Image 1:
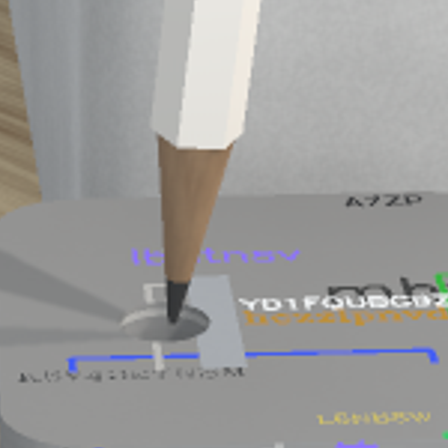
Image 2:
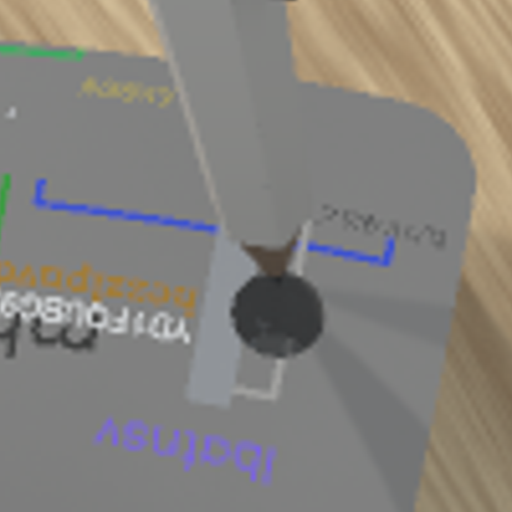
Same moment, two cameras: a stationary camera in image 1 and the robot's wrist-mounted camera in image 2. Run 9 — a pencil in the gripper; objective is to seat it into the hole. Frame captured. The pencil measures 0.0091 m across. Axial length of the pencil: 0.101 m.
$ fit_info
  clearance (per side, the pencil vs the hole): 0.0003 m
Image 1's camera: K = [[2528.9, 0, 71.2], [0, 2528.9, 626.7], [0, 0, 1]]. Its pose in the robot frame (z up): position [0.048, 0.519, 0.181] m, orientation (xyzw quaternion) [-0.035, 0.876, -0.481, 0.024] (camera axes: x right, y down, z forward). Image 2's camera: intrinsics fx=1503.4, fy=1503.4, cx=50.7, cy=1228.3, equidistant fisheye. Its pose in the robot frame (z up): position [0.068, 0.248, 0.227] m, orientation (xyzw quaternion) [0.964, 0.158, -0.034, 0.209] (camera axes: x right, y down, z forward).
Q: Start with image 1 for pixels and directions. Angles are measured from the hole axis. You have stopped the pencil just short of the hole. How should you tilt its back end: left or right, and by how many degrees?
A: Left, 5°
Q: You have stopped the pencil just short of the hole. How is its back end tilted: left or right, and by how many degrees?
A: Right, 5°
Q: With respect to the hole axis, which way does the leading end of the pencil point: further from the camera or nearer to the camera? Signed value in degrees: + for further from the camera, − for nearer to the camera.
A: +5
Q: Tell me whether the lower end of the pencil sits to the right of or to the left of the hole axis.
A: right
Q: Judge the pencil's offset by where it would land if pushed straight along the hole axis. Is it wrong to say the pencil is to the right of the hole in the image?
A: No
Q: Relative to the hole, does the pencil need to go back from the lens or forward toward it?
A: Back from the lens, 3.2 mm.
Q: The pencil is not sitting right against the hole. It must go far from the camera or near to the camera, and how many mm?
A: Far from the camera, by 3.2 mm.
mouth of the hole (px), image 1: (163, 321)
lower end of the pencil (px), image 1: (172, 322)
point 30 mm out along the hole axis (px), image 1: (167, 42)
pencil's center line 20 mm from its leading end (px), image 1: (194, 144)
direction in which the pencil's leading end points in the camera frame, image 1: [-0.08, 0.79, 0.60]
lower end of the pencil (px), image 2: (277, 280)
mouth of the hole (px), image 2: (278, 313)
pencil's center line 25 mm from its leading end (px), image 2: (259, 193)
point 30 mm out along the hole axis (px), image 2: (282, 246)
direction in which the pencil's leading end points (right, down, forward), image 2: [0.20, -0.29, 0.93]
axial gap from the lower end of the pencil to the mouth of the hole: 1.5 mm
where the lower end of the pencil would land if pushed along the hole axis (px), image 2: (277, 283)
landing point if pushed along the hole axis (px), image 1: (172, 335)
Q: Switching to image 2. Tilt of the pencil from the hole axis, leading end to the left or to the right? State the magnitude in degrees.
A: 4° right
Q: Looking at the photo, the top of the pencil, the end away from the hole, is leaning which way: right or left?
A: left
